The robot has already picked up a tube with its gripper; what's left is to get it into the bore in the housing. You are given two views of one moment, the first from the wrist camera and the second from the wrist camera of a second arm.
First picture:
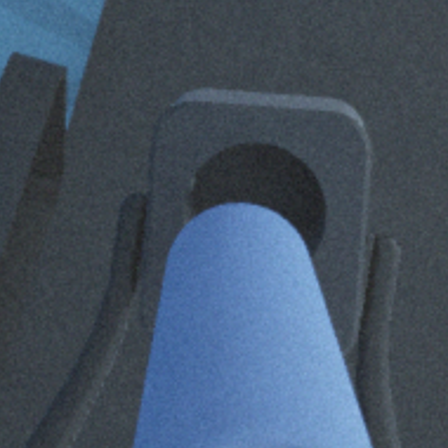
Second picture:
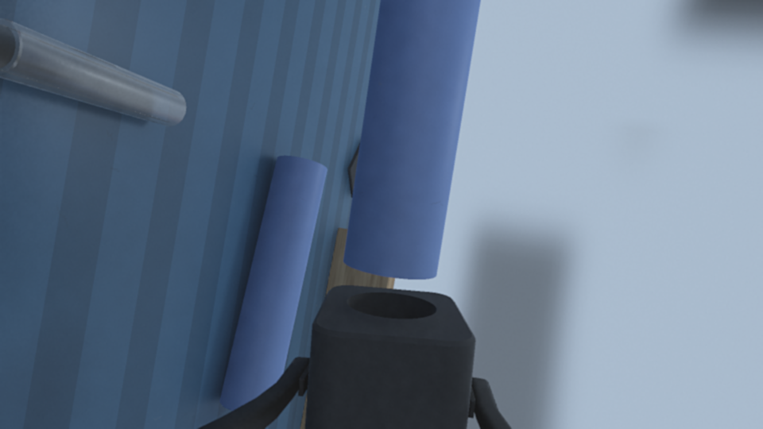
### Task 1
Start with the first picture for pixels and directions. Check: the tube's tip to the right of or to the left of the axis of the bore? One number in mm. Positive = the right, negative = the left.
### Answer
-2
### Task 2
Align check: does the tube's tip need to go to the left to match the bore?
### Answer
no
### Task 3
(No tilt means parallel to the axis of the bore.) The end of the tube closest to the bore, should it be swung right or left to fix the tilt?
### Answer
It should be swung right.
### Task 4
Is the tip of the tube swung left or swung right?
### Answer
It's swung left.
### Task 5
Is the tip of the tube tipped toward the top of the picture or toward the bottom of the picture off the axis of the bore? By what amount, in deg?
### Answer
0°
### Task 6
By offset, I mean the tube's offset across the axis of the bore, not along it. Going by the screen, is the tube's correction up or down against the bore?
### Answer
The correction is up on the screen.
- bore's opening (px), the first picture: (254, 213)
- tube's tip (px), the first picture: (238, 275)
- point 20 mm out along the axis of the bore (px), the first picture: (250, 234)
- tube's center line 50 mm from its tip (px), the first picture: (244, 359)
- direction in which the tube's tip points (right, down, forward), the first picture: [0.02, -0.03, 1.00]
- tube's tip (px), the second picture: (389, 267)
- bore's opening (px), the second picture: (391, 304)
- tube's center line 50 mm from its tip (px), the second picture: (418, 75)
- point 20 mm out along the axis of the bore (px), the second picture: (397, 235)
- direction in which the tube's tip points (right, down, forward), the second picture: [-0.15, 0.99, 0.08]
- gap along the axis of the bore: 12 mm
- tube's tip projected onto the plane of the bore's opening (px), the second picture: (385, 312)
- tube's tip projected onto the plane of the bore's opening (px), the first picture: (241, 260)
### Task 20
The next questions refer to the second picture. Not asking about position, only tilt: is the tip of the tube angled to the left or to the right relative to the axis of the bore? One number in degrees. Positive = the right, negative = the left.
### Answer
-4
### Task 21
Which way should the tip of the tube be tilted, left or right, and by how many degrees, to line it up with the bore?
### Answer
Right, 4 degrees
